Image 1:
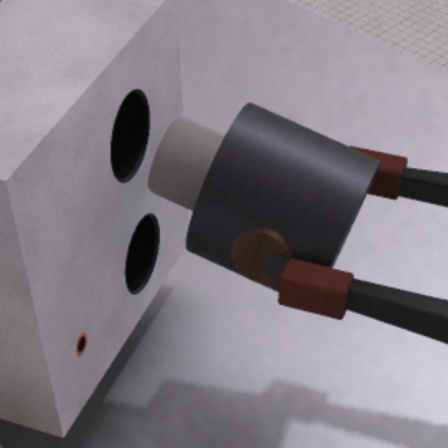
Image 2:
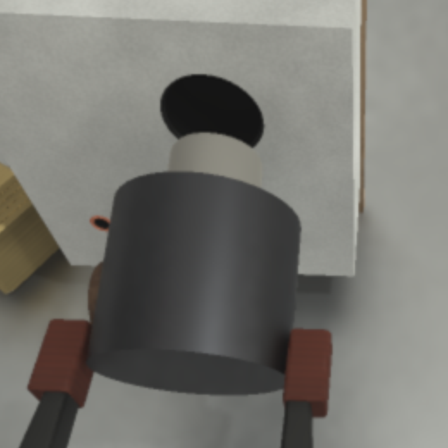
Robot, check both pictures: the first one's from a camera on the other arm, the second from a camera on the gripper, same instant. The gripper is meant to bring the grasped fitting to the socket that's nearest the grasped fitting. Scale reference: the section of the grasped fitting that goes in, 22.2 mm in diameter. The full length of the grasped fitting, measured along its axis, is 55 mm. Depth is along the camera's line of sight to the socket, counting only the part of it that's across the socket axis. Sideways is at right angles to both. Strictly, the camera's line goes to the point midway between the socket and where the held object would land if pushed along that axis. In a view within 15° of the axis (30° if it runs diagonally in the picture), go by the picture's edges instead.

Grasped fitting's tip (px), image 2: [217, 158]
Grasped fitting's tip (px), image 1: [164, 153]
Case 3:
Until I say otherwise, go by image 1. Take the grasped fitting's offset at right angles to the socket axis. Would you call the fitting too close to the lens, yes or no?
No
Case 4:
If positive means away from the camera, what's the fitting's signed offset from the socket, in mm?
+4.1 mm
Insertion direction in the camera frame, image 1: [-0.93, -0.27, 0.25]
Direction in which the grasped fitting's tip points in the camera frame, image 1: [-0.90, -0.42, 0.05]
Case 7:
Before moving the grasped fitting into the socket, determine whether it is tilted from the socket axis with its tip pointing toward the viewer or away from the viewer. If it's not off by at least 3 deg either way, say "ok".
Toward
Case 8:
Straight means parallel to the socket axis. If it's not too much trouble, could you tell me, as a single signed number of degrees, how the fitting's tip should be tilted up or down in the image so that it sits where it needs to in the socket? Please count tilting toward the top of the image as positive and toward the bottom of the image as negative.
-12°
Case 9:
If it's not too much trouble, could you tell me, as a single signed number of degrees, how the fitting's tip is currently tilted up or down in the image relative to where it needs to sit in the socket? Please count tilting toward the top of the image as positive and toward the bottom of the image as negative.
+12°
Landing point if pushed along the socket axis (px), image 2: [223, 132]
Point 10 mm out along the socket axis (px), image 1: [164, 144]
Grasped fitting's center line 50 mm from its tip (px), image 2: [194, 354]
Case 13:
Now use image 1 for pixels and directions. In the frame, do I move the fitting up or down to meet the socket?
up
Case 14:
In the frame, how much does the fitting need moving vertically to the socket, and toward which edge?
2.5 mm, toward the top edge
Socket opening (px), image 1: [130, 136]
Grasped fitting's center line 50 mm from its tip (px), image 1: [330, 228]
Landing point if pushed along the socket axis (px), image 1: [135, 147]
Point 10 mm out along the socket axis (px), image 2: [206, 146]
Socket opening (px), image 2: [212, 118]
